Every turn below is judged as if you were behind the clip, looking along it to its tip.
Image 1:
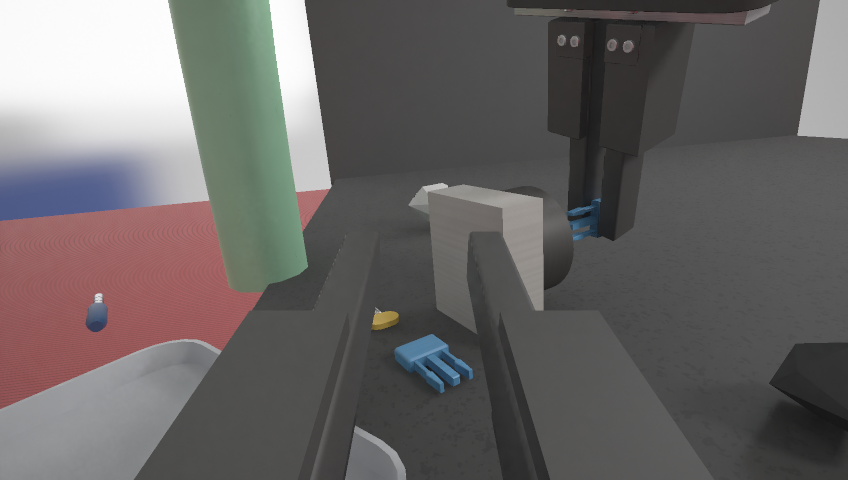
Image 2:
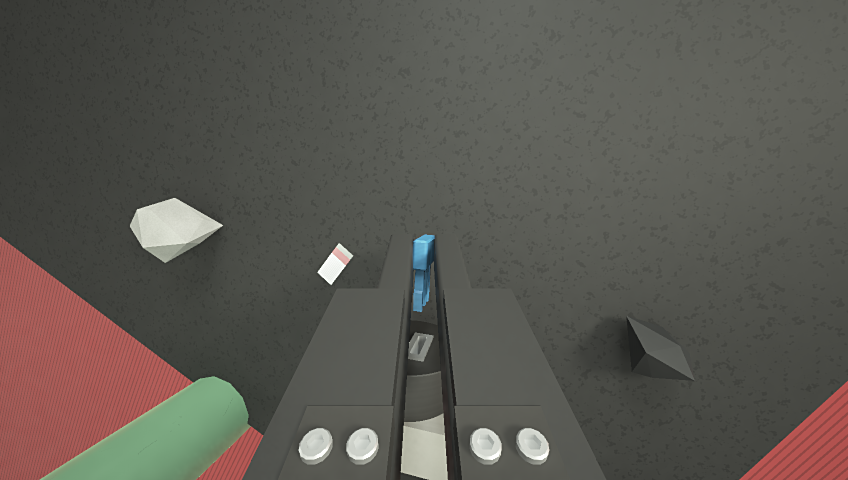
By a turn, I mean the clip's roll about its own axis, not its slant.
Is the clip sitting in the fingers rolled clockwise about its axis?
Yes
